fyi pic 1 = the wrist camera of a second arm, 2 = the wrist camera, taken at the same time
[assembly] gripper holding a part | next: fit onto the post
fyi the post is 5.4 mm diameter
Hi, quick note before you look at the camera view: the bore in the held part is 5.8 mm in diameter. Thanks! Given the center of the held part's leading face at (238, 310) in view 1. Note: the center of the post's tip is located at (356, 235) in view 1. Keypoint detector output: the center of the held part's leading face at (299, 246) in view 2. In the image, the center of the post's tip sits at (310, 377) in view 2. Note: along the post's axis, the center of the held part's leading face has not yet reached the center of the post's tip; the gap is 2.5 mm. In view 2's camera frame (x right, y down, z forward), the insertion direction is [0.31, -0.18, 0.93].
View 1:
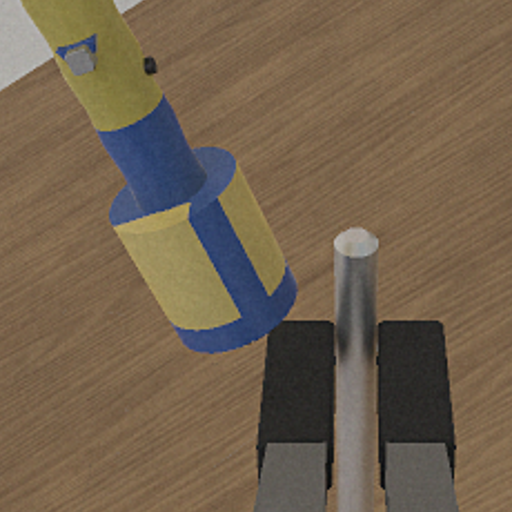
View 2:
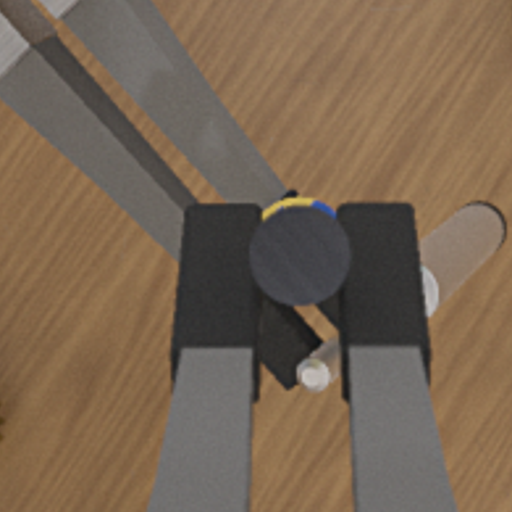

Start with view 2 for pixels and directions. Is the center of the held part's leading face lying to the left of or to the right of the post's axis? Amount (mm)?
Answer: left, 1.0 mm
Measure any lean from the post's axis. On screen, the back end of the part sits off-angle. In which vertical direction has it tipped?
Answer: Up
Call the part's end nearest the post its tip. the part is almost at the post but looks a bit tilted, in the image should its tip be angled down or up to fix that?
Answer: its tip should be angled up.
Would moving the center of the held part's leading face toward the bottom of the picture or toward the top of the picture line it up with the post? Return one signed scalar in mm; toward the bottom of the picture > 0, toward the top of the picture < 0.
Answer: +20.7
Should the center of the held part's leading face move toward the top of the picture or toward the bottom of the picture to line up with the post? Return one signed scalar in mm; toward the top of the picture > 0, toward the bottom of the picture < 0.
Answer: -20.7
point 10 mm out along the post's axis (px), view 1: (356, 166)
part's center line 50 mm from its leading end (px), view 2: (299, 250)
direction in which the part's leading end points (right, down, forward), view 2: [0.01, 0.00, 1.00]
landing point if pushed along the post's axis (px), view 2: (304, 243)
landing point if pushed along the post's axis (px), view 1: (240, 327)
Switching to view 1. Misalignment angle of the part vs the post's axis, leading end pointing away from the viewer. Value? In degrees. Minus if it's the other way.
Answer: -5
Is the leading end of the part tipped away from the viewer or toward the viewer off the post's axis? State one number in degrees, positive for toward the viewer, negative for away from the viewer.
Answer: +5
